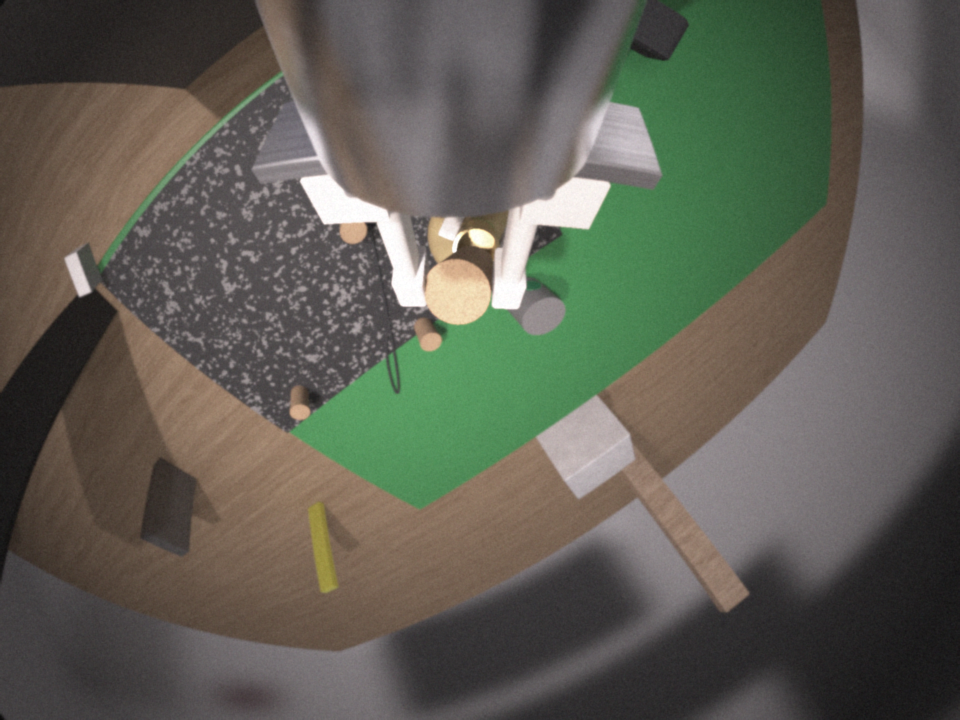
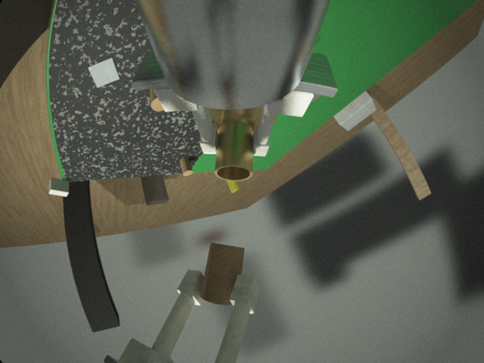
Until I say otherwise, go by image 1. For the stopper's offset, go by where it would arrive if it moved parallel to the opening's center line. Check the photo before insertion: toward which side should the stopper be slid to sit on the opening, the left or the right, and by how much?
The right, 2.3 mm
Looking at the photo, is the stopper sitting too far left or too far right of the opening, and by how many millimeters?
Too far left, 2.3 mm
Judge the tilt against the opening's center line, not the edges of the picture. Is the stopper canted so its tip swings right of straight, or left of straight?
Right
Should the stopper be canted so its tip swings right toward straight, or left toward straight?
Left
